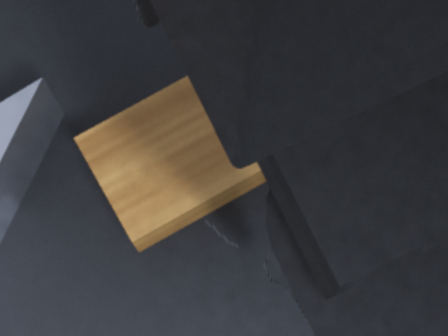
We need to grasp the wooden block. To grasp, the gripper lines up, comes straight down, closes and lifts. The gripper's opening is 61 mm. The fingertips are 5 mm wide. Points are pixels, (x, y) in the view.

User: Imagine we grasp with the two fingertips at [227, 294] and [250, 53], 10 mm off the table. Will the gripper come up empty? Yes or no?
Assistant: Yes
